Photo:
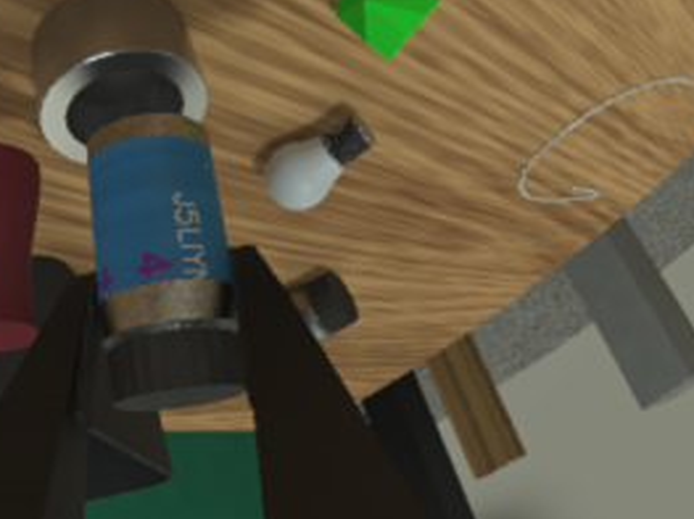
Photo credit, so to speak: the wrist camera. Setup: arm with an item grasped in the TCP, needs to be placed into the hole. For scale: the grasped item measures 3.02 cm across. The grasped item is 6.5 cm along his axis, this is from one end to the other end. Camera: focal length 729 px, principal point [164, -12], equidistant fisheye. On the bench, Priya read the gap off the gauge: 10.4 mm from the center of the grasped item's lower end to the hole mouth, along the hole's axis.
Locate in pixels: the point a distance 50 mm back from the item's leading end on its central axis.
[172, 333]
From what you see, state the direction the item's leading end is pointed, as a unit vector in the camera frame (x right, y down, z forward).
[-0.12, -0.75, 0.65]
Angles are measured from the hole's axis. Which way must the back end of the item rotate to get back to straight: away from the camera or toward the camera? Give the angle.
Toward the camera, 9°
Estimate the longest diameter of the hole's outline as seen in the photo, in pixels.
120 px
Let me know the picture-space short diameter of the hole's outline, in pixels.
79 px
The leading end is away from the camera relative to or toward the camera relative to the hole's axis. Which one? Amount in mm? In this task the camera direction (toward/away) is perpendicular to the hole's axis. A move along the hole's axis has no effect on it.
Toward, 0.8 mm
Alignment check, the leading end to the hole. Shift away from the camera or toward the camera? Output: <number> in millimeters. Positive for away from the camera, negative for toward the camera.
0.8
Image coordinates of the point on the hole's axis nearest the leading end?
[132, 144]
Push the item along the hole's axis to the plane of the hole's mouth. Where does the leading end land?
[138, 108]
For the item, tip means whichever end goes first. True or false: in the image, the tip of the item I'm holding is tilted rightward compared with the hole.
True
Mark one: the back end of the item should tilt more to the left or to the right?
right
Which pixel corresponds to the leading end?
[146, 138]
